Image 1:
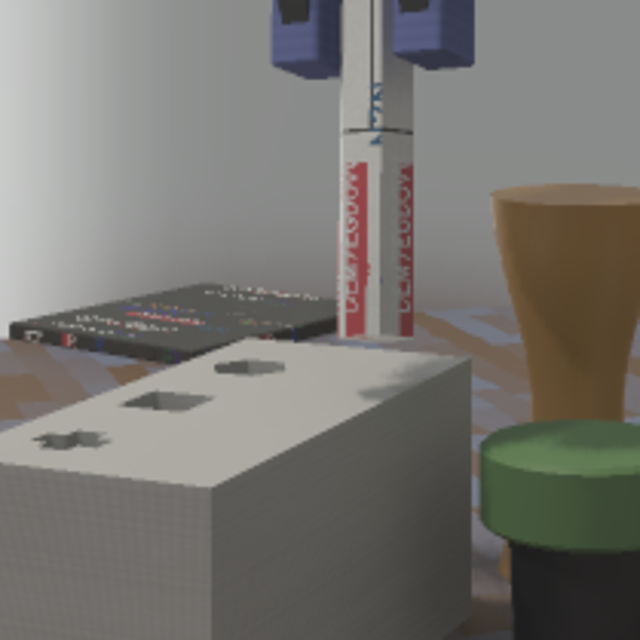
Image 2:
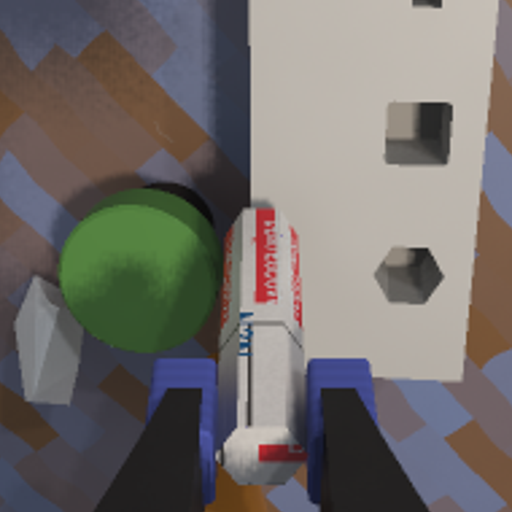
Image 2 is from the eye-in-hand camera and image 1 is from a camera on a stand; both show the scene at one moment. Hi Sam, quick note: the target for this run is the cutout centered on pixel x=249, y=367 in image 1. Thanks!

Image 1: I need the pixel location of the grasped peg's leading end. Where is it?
(375, 338)
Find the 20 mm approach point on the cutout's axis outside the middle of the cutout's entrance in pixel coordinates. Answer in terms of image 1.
(249, 257)
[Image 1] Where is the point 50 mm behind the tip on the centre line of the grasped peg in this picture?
(377, 52)
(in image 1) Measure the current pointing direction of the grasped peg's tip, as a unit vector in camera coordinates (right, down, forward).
[-0.01, 0.97, -0.24]
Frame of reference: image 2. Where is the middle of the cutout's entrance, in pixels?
(408, 275)
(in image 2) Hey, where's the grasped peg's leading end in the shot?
(261, 235)
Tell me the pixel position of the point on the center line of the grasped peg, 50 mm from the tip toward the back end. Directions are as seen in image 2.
(261, 414)
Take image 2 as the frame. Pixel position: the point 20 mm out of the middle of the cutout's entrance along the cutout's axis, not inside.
(413, 316)
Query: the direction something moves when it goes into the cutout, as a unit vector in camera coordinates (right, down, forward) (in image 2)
[0.10, -0.39, 0.92]
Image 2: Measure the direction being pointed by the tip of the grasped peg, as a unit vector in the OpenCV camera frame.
[0.00, -0.60, 0.80]
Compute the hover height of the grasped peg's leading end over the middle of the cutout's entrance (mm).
10 mm
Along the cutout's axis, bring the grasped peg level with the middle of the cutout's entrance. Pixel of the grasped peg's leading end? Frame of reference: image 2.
(266, 219)
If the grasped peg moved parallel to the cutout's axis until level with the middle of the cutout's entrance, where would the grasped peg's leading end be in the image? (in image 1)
(375, 394)
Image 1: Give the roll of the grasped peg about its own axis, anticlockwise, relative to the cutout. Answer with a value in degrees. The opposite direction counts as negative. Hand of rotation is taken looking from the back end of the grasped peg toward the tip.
-1
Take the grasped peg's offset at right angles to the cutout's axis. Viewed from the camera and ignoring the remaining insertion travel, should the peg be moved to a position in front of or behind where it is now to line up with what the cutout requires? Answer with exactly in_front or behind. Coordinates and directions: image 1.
behind
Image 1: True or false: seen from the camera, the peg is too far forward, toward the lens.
True
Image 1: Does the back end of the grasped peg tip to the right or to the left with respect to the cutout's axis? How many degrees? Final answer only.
right, 1°
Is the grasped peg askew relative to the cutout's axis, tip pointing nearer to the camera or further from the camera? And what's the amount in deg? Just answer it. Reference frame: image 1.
nearer, 15°
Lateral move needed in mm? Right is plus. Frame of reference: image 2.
31 mm
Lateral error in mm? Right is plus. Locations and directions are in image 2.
-31 mm
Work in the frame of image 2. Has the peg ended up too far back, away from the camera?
No
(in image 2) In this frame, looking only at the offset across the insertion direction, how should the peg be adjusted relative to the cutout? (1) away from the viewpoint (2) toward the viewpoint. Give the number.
1
